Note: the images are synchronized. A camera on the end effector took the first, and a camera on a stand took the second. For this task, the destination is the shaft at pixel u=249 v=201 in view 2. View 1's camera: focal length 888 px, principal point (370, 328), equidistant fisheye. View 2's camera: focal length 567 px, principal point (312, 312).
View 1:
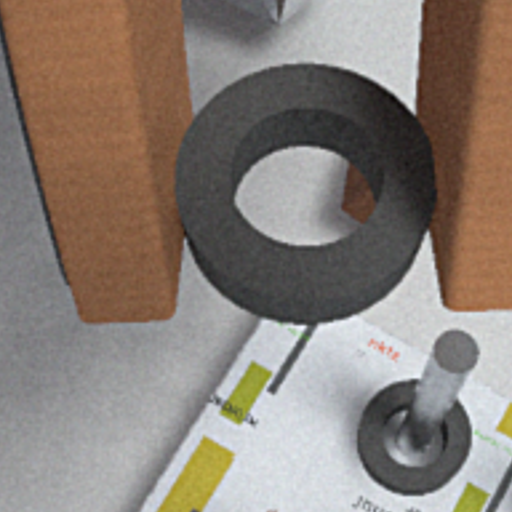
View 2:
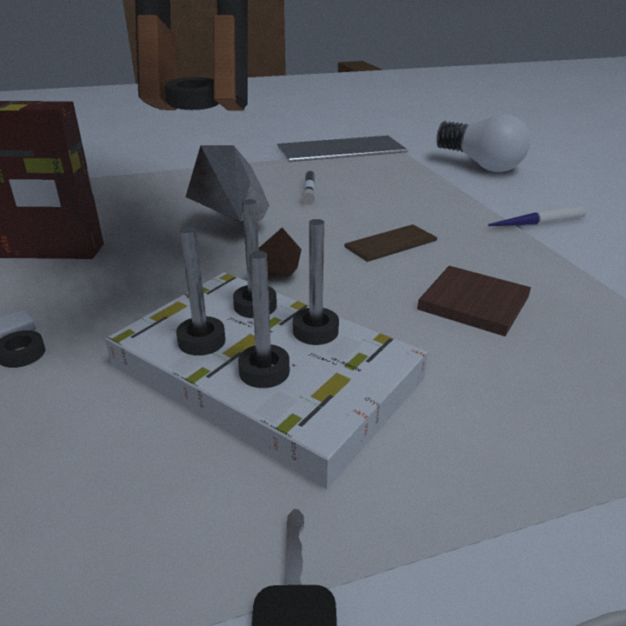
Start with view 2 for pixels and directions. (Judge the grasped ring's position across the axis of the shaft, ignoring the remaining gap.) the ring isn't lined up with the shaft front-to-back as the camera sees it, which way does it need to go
forward, toward the camera
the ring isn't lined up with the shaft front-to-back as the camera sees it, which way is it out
back, away from the camera
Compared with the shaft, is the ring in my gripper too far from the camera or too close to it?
It's too far from the camera.
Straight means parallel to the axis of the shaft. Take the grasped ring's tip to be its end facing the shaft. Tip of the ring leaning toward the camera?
No
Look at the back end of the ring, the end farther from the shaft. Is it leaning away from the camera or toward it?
Toward it
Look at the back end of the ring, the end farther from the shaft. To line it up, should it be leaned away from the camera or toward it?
Away
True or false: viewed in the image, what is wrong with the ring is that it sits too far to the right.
False
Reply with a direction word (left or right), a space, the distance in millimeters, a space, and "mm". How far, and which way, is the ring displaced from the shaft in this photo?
left 20 mm
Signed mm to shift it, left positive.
-20 mm
